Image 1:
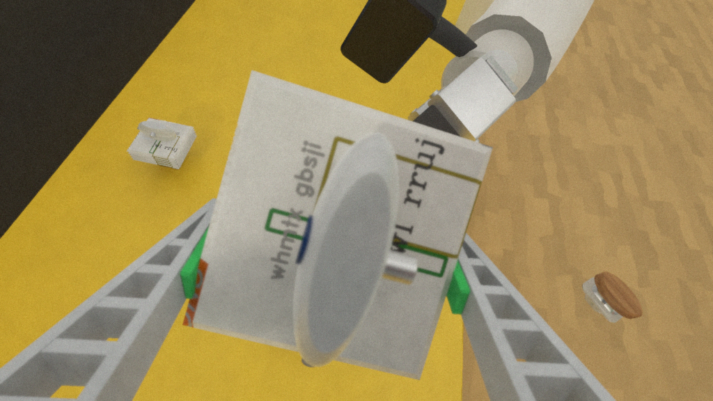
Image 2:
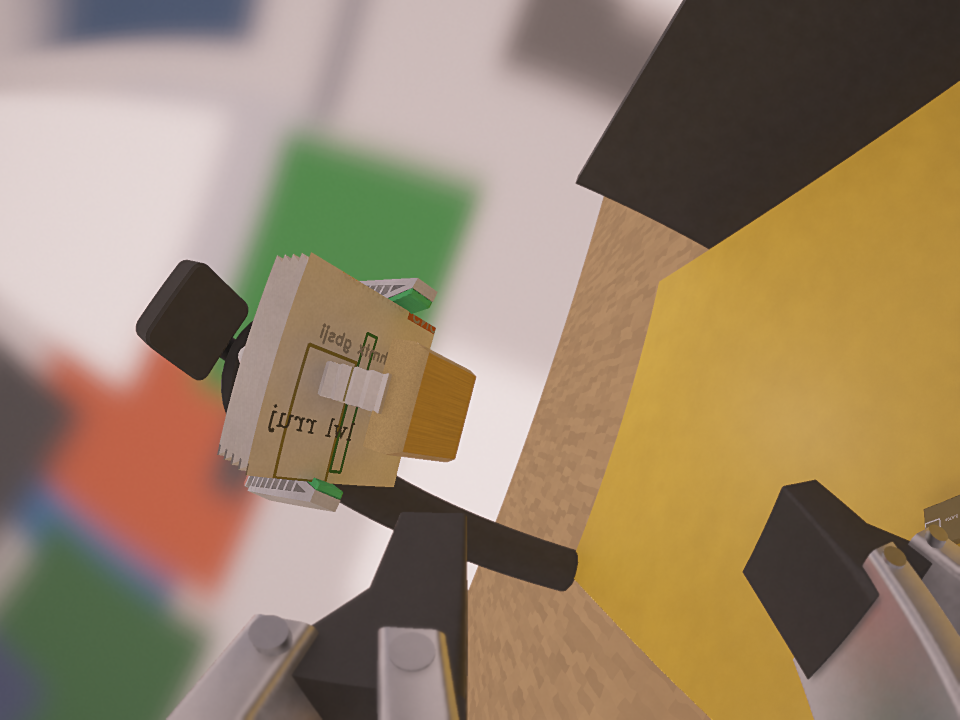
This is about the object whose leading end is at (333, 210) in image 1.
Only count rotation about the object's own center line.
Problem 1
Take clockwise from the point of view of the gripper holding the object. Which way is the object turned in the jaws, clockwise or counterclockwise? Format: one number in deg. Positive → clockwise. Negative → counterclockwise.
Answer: 12
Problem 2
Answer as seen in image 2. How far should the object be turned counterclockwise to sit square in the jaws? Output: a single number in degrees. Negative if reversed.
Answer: -12
